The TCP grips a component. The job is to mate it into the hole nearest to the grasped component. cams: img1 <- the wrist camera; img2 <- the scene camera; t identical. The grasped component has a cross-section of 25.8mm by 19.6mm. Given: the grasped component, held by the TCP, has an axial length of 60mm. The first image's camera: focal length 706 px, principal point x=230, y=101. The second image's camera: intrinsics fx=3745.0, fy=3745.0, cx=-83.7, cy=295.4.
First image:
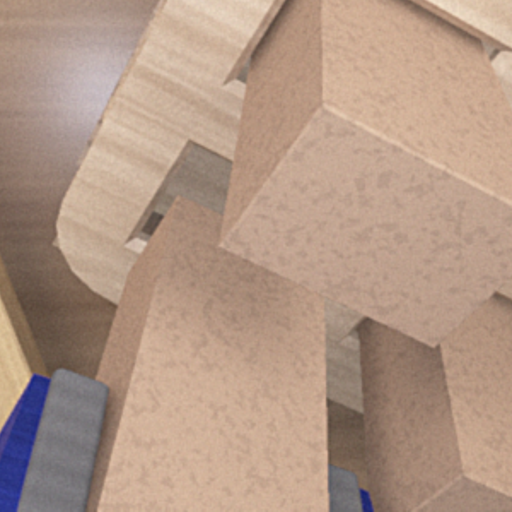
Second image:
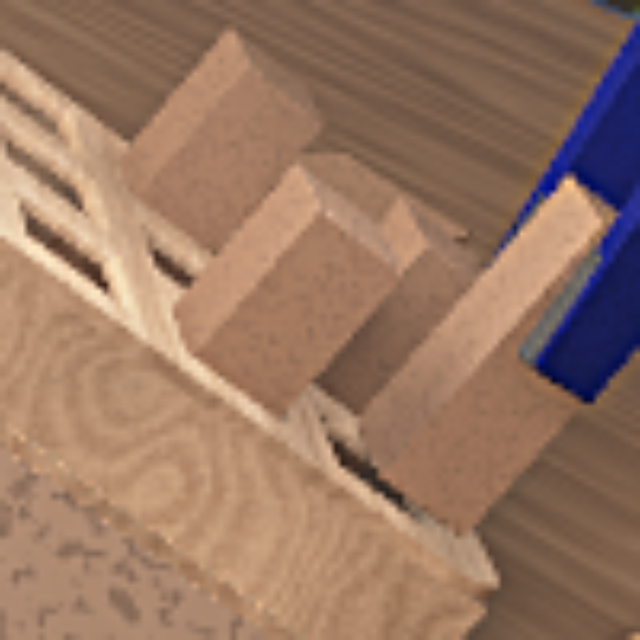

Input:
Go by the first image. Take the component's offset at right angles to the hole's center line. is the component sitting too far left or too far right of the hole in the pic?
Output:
too far left
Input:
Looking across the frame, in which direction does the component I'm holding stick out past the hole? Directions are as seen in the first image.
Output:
To the left.
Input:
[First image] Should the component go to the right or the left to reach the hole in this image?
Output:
The right
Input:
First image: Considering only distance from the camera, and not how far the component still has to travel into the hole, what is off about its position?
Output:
It is too far from the camera
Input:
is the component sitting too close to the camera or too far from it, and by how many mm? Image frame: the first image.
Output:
too far from the camera, 6 mm
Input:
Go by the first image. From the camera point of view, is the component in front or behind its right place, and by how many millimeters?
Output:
Behind, 6 mm
